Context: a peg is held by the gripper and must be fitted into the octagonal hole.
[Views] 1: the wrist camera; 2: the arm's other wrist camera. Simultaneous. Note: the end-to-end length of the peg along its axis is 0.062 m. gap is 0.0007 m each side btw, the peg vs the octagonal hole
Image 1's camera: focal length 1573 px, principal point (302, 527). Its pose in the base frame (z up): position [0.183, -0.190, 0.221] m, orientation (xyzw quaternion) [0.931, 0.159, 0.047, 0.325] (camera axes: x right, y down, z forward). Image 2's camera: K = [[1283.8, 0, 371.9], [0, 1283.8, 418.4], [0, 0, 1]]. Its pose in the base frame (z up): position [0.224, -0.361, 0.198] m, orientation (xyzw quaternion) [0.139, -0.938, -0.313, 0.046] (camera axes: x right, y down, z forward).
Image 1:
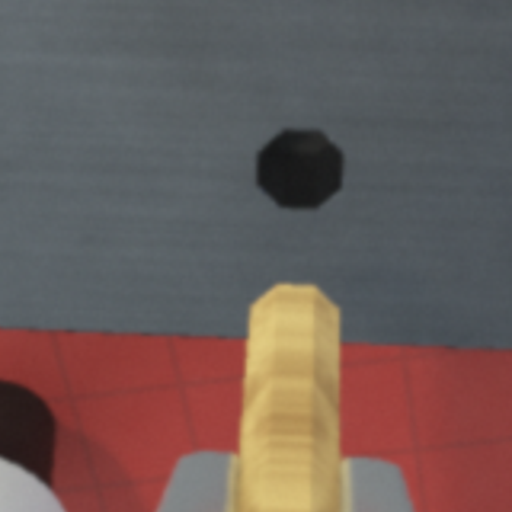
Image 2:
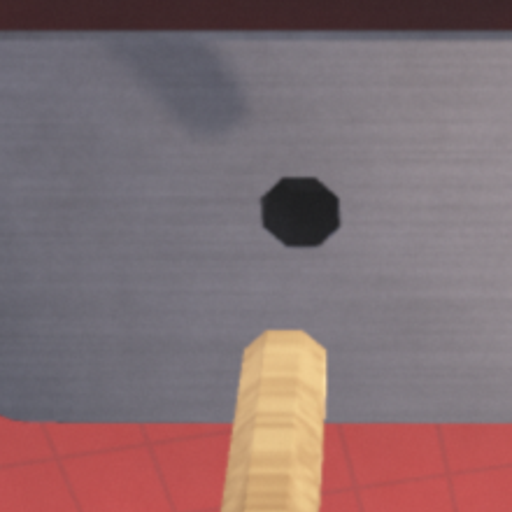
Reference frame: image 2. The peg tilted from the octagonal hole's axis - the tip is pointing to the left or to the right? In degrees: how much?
0°
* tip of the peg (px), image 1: (294, 322)
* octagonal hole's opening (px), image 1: (300, 170)
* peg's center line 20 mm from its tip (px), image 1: (290, 426)
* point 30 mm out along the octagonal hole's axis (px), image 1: (295, 288)
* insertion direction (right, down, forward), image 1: [0.02, -0.62, 0.78]
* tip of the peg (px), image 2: (285, 361)
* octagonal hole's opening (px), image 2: (300, 213)
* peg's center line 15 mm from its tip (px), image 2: (278, 439)
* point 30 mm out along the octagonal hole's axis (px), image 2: (289, 328)
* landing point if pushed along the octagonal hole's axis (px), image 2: (300, 213)
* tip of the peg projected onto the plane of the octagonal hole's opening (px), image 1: (300, 171)
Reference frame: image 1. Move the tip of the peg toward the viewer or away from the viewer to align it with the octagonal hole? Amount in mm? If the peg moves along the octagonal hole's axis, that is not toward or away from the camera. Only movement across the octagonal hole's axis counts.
0 mm
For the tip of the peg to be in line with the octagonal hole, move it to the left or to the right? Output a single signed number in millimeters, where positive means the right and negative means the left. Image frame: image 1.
0
